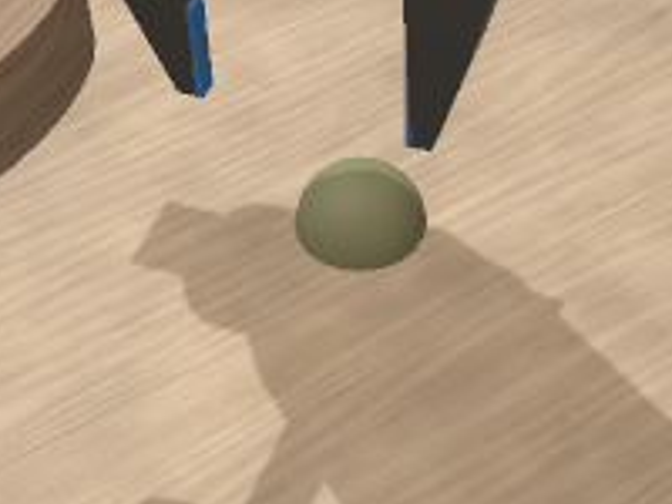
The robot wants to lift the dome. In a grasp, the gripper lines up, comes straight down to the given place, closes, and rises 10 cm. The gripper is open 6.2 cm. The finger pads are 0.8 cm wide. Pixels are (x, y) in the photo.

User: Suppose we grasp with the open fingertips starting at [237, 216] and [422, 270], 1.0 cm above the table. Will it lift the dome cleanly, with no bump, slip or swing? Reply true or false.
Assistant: false
